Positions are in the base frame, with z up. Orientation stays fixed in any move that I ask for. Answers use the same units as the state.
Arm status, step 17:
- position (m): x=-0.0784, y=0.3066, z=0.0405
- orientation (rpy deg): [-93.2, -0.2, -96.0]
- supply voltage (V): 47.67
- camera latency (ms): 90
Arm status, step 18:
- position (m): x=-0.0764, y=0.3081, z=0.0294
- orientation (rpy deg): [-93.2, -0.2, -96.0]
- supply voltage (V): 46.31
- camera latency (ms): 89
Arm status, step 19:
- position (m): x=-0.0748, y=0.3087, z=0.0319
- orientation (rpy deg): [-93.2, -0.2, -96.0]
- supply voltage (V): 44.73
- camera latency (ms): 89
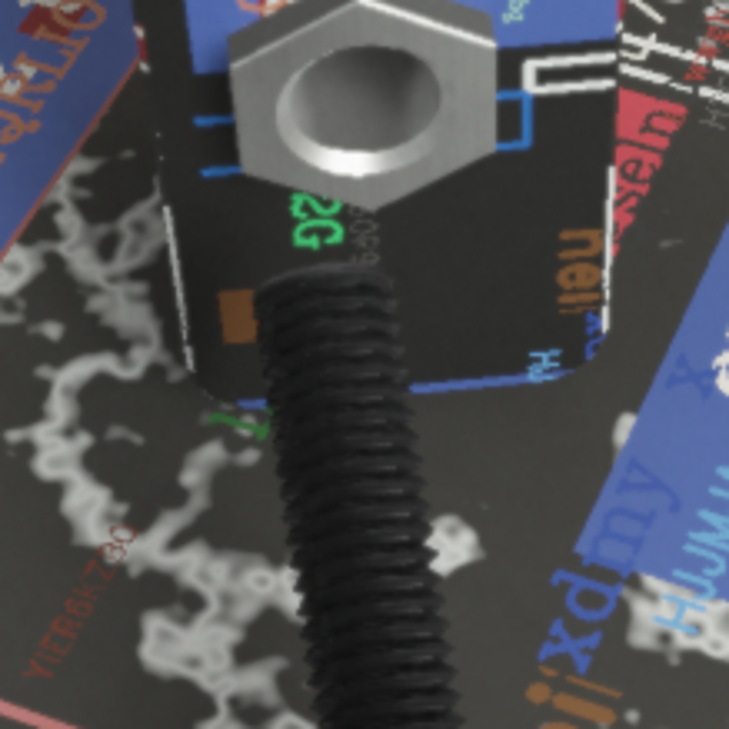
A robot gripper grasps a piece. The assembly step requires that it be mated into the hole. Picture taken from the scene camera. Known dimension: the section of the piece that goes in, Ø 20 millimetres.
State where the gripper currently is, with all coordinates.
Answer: x=-0.0748, y=0.3087, z=0.0319
